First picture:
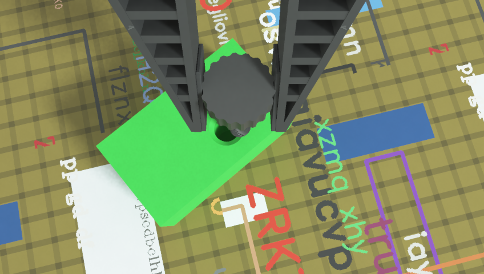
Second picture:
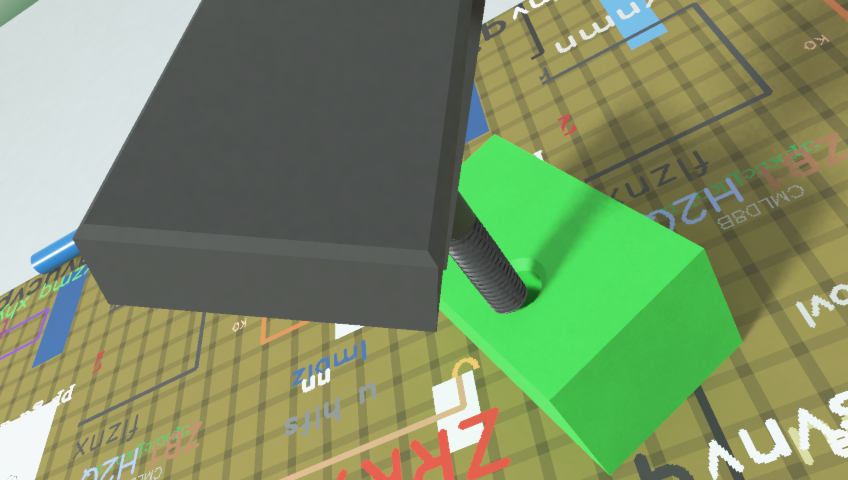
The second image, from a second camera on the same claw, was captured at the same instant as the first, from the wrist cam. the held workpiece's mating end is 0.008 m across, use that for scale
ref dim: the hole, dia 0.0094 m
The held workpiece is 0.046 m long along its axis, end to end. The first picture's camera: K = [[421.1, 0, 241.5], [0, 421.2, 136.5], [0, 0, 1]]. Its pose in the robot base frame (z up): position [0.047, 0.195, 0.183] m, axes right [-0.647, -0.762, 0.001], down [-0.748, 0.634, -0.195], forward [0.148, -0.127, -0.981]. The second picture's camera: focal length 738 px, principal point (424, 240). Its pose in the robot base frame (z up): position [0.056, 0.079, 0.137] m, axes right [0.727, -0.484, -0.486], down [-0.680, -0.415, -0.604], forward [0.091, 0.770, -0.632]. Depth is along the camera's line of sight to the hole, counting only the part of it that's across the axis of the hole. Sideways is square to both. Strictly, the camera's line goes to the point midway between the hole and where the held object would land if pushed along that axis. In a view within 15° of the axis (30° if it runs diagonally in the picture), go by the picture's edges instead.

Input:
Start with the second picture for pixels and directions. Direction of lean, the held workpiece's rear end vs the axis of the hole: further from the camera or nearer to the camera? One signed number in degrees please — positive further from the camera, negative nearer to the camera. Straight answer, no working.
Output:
0
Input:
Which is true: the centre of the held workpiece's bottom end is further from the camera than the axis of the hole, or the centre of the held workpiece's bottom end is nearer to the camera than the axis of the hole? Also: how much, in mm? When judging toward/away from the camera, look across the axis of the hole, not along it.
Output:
4.3 mm nearer
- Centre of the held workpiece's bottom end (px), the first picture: (239, 126)
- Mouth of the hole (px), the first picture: (226, 128)
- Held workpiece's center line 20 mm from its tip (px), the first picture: (239, 113)
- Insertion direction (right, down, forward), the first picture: [0.00, 0.20, 0.98]
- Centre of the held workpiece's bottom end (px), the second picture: (509, 297)
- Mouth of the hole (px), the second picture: (515, 284)
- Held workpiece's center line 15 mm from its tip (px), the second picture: (474, 250)
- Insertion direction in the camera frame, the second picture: [0.49, 0.60, 0.63]
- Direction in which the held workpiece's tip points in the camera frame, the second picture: [0.49, 0.61, 0.63]
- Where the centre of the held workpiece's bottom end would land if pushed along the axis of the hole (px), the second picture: (514, 305)
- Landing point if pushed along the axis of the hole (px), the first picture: (239, 128)
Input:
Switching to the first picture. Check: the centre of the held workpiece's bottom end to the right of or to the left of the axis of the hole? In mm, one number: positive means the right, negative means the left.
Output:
5.0
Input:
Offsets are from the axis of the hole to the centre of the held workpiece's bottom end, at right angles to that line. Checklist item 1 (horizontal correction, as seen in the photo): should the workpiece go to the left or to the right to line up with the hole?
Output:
Left
